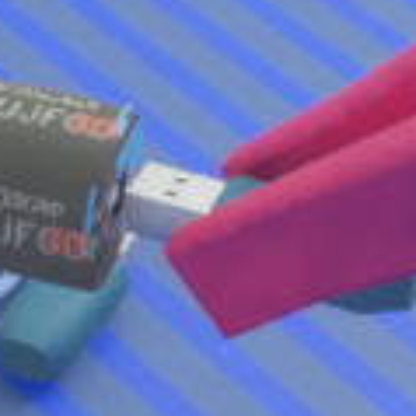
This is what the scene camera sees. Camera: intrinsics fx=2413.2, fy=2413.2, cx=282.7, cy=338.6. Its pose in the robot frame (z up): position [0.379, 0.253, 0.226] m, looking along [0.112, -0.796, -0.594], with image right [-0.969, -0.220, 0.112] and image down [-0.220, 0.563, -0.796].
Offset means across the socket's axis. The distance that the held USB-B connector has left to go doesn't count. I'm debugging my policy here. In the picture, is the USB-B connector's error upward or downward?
Upward
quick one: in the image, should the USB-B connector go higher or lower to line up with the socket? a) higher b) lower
b
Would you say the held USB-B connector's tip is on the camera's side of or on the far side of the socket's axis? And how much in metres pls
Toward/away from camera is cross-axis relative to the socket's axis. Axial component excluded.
Hard to tell from this view: probably between 0.0030 m to the camera's side and 0.0080 m to the far side. A closer look or another angle would help.
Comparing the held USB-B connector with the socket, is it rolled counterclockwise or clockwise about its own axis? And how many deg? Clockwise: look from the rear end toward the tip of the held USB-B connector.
Can't tell exactly from this view: somewhere between 8.0° clockwise and 20.0° counterclockwise. A closer look or another angle would help.
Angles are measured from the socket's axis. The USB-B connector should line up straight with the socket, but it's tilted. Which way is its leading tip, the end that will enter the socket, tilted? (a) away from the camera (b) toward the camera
a
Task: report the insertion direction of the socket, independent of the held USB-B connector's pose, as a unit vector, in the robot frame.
[1.00, 0.00, 0.00]
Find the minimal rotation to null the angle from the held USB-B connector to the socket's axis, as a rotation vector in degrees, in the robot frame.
[0, -1, 6]
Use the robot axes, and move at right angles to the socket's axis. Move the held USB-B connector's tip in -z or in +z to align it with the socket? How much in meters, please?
0.0014 m -z
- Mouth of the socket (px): [116, 203]
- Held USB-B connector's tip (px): [134, 199]
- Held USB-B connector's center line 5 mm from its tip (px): [169, 208]
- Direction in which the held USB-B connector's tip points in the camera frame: [-0.94, -0.27, 0.20]
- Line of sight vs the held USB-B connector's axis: 74.0°
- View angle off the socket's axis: 79.0°
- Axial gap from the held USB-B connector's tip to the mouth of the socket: 0.0024 m
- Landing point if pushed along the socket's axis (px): [117, 195]
